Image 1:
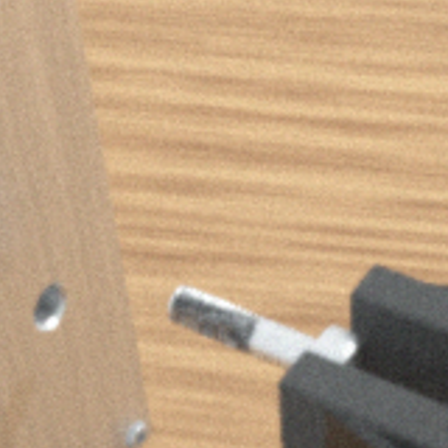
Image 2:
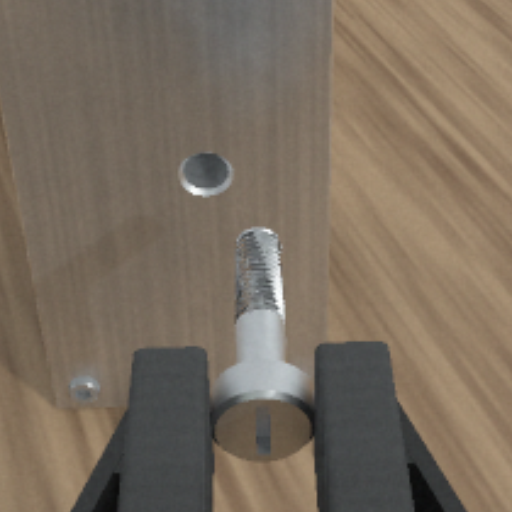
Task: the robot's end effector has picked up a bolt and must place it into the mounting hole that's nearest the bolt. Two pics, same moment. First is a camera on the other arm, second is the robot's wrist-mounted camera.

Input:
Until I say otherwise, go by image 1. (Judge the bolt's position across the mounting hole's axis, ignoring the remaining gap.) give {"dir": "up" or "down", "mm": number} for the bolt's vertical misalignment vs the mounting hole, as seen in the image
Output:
{"dir": "up", "mm": 8}

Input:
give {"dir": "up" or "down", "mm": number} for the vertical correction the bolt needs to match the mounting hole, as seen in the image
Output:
{"dir": "down", "mm": 8}

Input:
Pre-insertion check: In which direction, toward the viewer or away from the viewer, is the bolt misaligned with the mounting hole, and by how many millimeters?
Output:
Away from the viewer, 1 mm

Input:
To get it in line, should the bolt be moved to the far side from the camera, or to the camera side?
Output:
To the camera side, 1 mm.

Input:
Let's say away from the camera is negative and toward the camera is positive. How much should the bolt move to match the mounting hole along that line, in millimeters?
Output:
+1 mm
